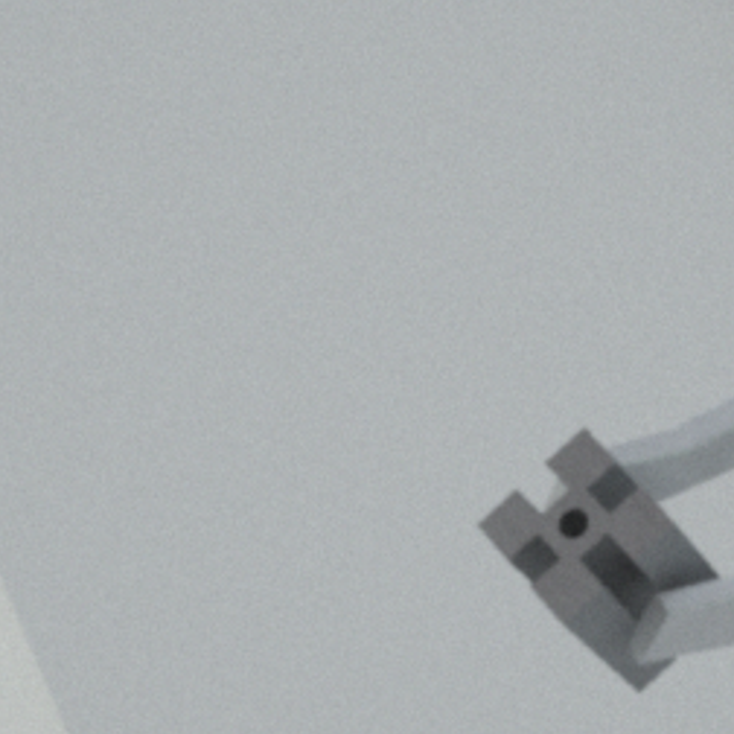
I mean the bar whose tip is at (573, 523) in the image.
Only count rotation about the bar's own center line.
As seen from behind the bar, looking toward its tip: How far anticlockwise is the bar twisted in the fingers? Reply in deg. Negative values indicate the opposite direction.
-8.9
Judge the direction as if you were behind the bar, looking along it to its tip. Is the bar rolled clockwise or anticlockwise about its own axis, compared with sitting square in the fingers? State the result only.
Clockwise
